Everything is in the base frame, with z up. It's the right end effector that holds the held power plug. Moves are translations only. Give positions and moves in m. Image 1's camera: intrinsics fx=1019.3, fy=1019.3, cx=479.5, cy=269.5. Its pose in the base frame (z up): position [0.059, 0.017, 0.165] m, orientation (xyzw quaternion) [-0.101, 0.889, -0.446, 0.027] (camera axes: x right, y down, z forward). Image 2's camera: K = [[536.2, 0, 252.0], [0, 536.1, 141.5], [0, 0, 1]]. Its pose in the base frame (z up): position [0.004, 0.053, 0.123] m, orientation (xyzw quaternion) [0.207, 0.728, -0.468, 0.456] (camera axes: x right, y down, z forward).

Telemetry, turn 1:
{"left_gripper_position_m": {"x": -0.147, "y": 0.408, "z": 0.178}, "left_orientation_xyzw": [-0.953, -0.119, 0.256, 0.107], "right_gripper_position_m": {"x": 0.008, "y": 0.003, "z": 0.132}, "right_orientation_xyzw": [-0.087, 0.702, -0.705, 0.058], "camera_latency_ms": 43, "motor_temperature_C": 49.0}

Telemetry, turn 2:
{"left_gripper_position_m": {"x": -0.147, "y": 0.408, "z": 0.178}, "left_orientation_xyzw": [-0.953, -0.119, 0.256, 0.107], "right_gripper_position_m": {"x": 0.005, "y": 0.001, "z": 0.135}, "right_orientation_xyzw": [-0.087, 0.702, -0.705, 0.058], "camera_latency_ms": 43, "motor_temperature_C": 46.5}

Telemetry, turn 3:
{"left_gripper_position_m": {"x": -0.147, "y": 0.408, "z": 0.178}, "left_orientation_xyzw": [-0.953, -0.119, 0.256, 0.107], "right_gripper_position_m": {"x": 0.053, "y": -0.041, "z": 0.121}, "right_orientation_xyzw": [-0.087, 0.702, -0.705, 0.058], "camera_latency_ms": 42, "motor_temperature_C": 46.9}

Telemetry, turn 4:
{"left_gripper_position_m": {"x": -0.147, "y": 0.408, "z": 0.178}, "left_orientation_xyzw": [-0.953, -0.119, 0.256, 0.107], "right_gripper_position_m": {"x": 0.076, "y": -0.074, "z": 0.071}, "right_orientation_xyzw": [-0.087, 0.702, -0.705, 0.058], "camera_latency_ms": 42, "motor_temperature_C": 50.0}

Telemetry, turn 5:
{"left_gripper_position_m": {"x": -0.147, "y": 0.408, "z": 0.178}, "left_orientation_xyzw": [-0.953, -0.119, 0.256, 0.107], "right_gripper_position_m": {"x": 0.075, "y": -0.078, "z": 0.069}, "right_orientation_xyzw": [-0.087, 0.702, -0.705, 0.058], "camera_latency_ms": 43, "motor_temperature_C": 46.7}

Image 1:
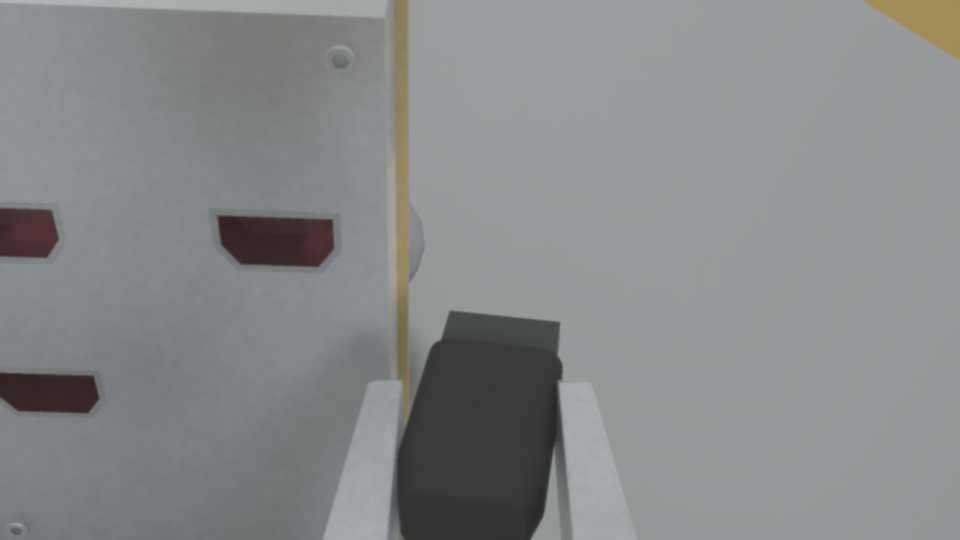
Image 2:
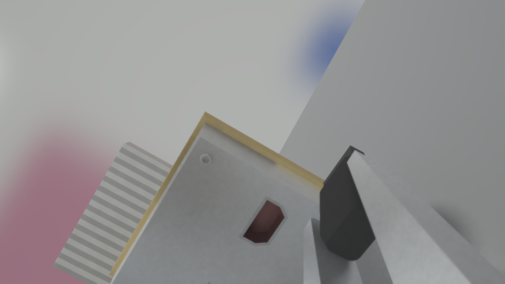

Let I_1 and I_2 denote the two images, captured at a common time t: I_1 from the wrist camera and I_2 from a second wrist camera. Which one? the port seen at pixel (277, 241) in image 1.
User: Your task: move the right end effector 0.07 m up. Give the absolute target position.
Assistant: {"x": 0.075, "y": -0.078, "z": 0.139}
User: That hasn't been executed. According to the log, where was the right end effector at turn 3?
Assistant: {"x": 0.053, "y": -0.041, "z": 0.121}
